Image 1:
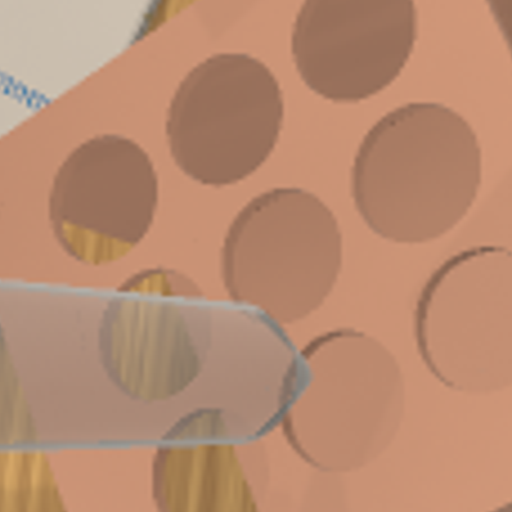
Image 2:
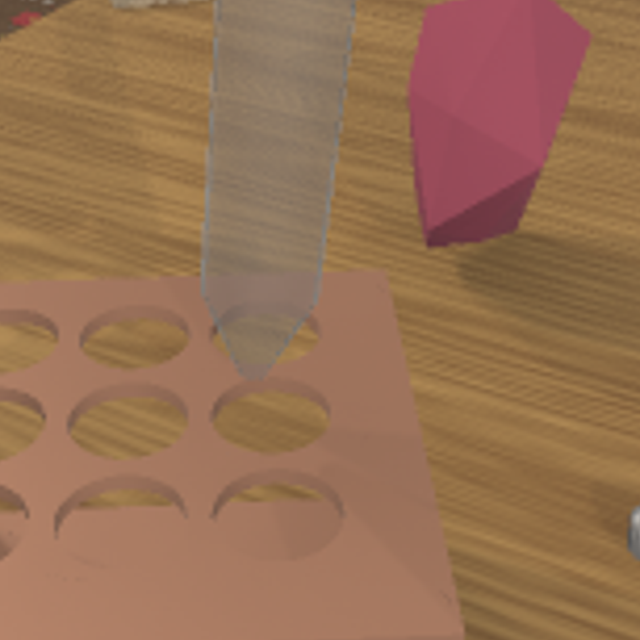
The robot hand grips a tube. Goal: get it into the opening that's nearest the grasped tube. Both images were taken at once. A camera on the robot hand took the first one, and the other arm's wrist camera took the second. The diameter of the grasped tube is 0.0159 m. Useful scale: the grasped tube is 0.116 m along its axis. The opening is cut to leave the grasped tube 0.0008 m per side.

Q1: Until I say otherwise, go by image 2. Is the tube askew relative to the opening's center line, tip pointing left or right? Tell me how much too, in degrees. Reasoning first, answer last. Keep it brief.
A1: Tip at (252, 370)
50 mm back along its center line: (282, 43)
If it were straight, that would be at (243, 33)
The difference has a component of 38.7 px right
At about 8.53 px/mm, that's 38.7 / 8.53 = 4.5 mm
Its back end leans asin(4.5 / 50) = 5° that way, so its tip points left
=> Left, 5 deg
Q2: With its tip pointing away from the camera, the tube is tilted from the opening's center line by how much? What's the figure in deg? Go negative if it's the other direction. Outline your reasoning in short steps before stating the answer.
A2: If it were straight, the tube would be seen about 53° from end-on
It's seen about 50° from end-on
Its back end leans 53 - 50 = 3° towards the camera, so its tip points away from the camera
=> 3
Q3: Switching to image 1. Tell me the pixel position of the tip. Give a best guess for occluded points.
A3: (297, 375)
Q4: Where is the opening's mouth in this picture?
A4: (340, 400)
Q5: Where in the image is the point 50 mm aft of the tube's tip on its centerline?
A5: (36, 367)
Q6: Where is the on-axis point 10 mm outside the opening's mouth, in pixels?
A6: (301, 391)
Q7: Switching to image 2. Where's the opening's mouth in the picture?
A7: (271, 413)
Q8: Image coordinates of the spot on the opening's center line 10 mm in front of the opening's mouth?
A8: (270, 358)
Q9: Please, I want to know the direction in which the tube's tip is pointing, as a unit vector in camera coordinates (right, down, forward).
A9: [-0.09, 0.79, 0.61]
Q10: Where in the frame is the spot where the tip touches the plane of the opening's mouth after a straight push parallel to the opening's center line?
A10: (253, 416)
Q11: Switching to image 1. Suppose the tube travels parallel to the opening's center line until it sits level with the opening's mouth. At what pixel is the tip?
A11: (330, 383)
